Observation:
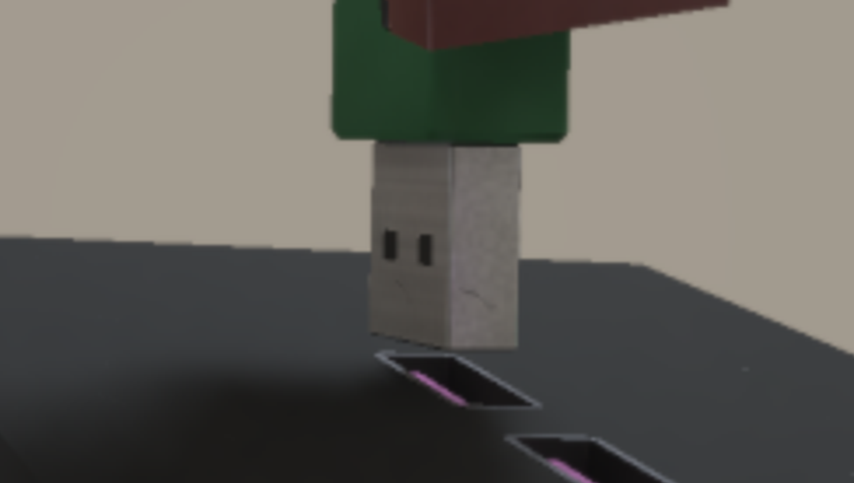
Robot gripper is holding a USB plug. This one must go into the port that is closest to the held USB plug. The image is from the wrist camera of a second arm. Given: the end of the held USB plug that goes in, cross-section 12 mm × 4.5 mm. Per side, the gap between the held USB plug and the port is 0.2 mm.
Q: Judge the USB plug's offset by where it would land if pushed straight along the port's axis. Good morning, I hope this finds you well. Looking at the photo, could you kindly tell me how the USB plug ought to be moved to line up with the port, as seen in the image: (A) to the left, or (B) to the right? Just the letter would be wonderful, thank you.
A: B

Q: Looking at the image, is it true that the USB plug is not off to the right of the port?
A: Yes

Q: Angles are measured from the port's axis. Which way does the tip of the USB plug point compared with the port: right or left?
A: Right

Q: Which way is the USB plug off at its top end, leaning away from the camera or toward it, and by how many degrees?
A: Away from the camera, 7°

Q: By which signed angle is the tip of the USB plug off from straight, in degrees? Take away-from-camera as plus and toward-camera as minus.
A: -7°

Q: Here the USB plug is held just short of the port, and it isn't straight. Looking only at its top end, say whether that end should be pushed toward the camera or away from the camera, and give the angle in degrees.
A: Toward the camera, 7°

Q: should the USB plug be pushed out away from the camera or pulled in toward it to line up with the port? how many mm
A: pushed out away from the camera, 3.5 mm

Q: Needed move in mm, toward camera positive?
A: -3.5 mm

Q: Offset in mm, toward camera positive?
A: 3.5 mm
